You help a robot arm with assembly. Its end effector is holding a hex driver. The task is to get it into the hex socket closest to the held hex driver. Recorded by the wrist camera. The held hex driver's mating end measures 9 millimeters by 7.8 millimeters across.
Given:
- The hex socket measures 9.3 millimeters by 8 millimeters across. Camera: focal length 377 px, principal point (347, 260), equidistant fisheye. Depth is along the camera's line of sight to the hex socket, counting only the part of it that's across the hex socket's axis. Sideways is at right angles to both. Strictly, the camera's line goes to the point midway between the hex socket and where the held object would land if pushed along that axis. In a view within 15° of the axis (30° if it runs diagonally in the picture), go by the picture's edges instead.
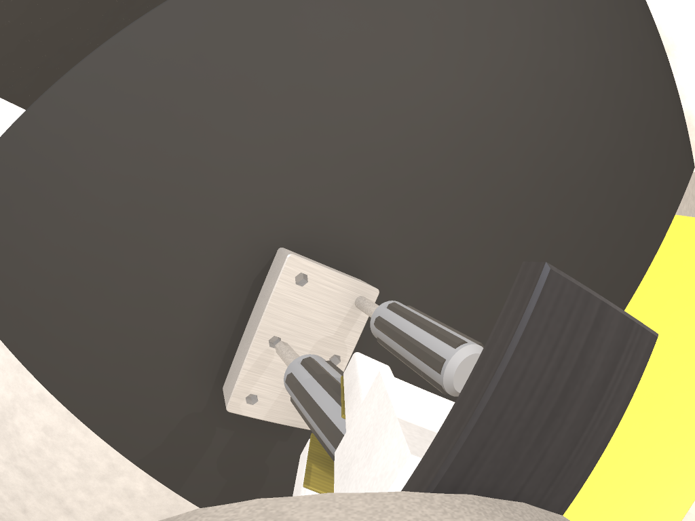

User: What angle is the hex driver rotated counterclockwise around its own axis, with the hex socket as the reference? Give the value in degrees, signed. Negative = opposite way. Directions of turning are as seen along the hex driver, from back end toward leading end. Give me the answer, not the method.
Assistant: -3
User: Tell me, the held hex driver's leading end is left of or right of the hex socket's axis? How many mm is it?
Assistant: 1.9 mm right
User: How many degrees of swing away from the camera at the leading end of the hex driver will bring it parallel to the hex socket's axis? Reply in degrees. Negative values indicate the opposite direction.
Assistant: -4
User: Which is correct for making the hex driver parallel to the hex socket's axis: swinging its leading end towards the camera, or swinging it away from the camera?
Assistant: towards
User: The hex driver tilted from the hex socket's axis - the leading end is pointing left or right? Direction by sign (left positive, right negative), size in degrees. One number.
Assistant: 4
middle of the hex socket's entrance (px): (275, 342)
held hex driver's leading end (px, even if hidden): (281, 347)
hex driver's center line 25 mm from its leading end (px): (292, 360)
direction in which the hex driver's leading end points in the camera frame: [-0.41, -0.08, 0.91]
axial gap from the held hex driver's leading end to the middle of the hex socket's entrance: 10.3 mm
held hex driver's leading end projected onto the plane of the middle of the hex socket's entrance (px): (277, 341)
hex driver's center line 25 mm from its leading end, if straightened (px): (291, 364)
